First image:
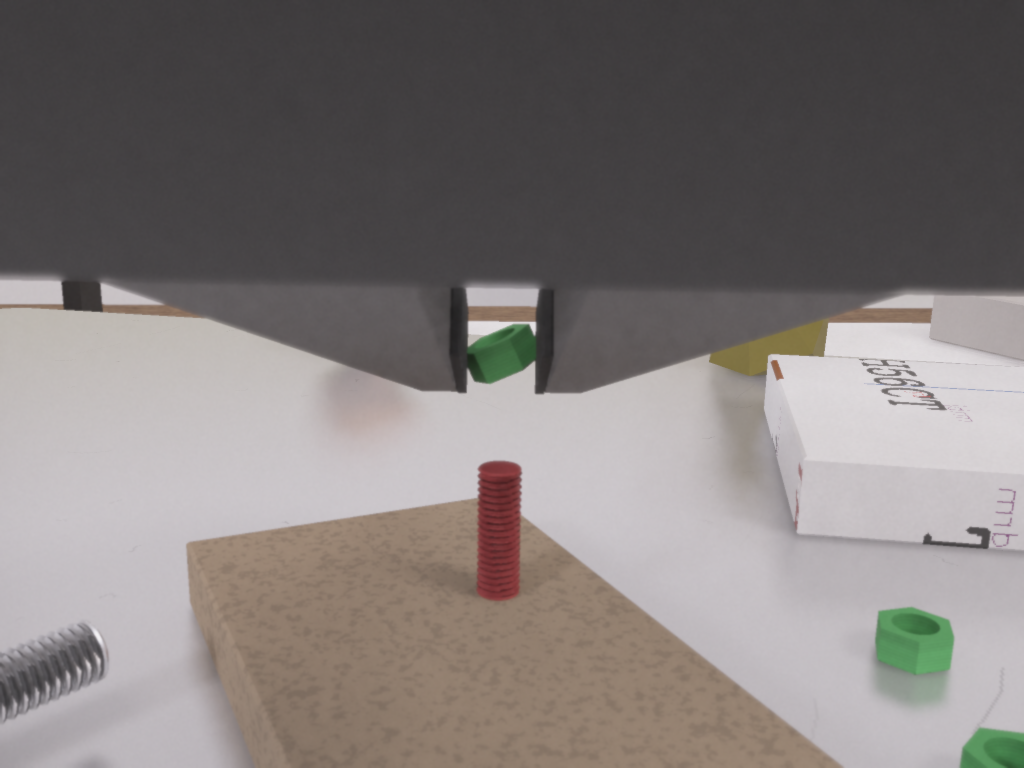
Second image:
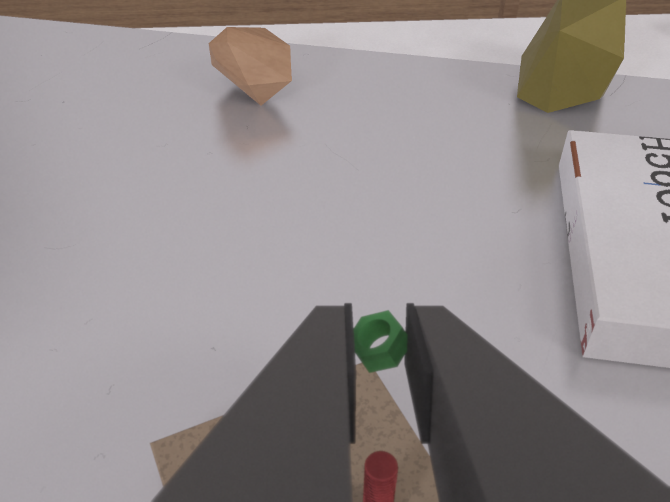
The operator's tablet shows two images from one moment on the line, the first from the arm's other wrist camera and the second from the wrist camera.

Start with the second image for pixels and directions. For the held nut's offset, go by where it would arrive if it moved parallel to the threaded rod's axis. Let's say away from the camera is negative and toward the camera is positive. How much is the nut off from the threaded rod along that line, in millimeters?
-18.6 mm
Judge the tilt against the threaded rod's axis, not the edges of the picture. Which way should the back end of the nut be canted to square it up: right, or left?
It should be canted right.
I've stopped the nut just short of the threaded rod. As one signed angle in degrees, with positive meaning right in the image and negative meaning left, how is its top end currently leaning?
-25.1°
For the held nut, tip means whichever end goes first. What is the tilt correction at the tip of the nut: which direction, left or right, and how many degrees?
Left, 25.1°
